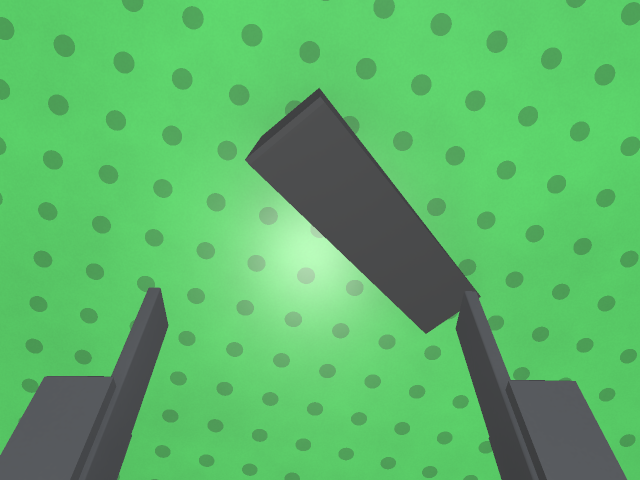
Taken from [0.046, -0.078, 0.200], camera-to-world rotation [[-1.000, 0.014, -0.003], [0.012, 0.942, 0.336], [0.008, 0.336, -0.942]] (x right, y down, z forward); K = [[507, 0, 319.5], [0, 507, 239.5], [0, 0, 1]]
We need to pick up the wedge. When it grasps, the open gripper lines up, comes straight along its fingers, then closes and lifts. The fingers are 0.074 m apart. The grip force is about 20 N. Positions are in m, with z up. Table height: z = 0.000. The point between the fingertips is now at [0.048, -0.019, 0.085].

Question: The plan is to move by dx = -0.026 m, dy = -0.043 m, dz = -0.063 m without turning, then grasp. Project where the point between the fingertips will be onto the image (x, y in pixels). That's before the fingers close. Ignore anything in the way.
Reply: [387, 108]

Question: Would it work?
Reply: No.

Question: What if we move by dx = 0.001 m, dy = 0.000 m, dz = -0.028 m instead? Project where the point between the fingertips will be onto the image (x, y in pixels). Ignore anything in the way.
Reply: [310, 265]

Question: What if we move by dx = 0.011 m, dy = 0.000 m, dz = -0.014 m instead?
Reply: [273, 284]

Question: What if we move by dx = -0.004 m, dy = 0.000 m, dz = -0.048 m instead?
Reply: [326, 242]

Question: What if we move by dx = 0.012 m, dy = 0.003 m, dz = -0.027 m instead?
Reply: [274, 274]
